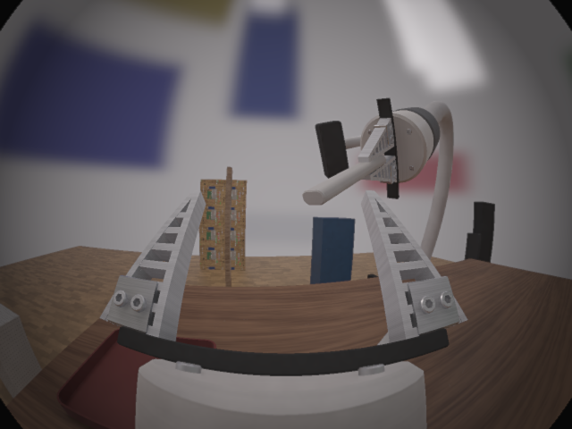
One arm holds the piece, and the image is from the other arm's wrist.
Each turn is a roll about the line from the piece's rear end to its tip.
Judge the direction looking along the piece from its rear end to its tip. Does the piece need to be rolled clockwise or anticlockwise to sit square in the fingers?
Anticlockwise
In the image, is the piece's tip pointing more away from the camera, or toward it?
Toward
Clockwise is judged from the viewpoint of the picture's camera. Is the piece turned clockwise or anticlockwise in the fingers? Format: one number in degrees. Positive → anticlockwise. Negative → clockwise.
7.8
